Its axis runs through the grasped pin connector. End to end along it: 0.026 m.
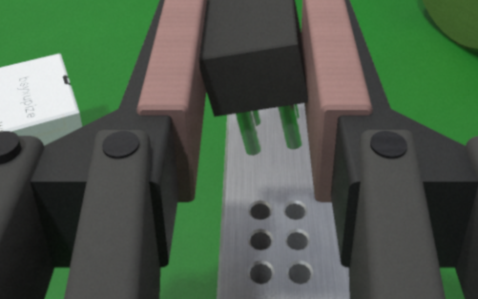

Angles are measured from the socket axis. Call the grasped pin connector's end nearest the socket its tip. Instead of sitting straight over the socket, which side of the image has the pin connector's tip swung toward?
Right

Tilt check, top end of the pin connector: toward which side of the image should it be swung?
Right

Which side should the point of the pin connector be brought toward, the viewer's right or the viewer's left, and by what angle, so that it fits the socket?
The viewer's left, 11°

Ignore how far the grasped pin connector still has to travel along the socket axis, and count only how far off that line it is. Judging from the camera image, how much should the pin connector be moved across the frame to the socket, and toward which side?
2 mm toward the right

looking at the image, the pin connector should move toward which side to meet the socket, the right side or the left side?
the right side

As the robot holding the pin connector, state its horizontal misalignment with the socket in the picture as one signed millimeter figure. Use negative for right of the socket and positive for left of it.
+2 mm

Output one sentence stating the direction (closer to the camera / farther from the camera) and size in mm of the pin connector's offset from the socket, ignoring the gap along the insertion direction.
The pin connector is 8 mm farther from the camera.
